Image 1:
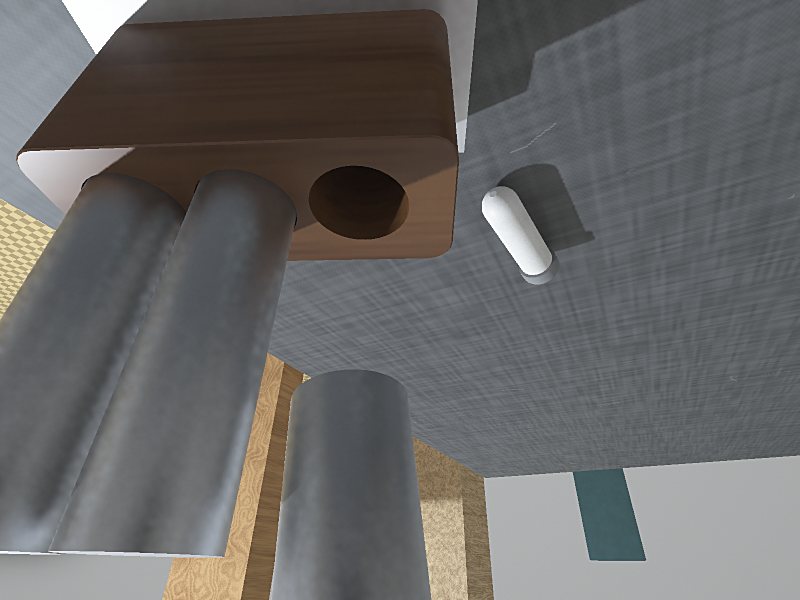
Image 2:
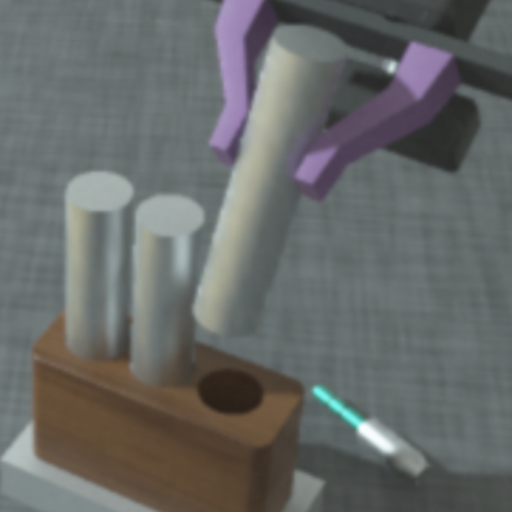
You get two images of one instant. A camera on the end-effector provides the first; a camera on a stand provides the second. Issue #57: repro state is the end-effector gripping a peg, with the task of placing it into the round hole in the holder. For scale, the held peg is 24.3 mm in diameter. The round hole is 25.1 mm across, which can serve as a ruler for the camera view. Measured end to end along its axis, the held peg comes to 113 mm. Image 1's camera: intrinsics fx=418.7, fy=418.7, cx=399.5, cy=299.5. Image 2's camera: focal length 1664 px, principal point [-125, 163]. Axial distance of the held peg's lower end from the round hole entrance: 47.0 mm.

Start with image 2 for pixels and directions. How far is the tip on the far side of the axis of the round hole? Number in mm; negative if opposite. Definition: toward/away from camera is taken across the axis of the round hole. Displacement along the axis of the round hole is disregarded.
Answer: -9.6

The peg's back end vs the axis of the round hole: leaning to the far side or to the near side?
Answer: far side

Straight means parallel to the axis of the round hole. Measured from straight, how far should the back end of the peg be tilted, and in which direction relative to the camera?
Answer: 7°, toward the camera
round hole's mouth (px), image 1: [359, 206]
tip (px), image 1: [350, 402]
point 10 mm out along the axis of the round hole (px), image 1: [356, 236]
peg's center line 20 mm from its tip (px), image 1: [351, 502]
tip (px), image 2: [226, 316]
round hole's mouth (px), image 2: [230, 391]
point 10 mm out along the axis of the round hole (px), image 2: [232, 373]
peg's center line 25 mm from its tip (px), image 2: [243, 261]
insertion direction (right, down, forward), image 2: [0.07, 0.80, 0.60]
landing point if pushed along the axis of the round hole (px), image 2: [219, 408]
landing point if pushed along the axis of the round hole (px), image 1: [364, 234]

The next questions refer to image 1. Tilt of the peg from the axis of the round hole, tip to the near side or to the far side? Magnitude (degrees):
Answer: 11° to the far side

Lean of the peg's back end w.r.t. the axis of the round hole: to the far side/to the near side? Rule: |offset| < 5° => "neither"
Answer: near side

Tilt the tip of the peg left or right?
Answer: Right

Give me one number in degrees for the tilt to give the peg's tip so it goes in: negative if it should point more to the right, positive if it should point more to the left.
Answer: -5°
